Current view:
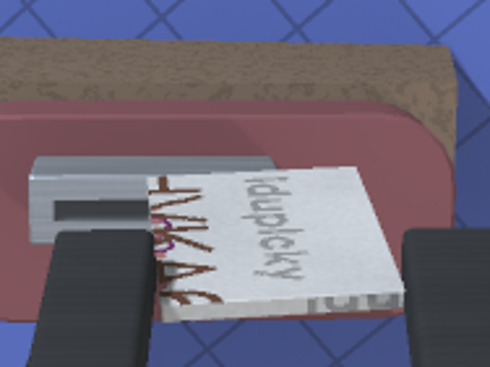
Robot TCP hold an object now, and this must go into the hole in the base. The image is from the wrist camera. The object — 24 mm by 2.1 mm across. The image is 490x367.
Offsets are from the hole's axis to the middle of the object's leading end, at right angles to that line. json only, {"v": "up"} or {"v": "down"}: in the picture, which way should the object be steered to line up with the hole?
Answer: {"v": "down"}
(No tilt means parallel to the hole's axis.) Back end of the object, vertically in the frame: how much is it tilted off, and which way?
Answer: 12.5°, down
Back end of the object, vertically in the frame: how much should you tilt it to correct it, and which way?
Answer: 12.5°, up
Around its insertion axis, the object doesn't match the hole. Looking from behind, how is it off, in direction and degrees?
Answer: Counter-clockwise by 2.3°
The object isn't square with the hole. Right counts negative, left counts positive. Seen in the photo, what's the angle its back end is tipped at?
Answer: -1.8°
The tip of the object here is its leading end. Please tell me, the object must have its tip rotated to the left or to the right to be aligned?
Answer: To the right.
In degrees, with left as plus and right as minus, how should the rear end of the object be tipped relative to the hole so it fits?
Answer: +1.8°
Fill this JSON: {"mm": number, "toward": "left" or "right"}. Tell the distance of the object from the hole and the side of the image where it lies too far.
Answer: {"mm": 11.0, "toward": "right"}
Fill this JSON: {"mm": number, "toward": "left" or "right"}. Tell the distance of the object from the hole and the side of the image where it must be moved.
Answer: {"mm": 11.0, "toward": "left"}
